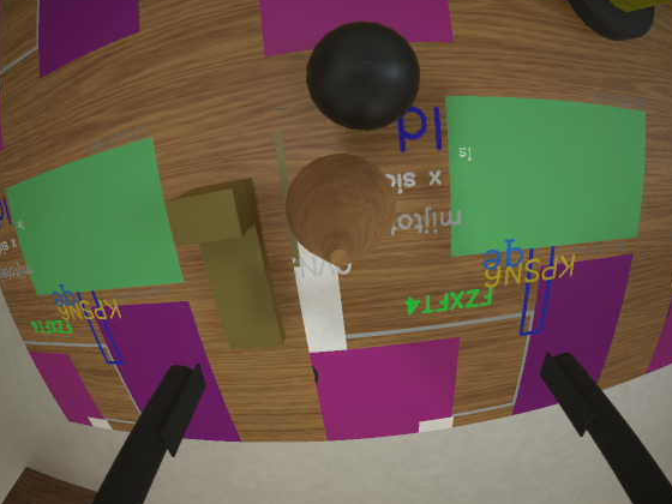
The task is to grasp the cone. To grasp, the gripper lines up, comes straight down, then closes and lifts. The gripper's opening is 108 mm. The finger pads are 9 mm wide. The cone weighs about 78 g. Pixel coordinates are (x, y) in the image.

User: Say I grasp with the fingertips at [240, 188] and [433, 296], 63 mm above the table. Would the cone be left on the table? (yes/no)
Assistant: no
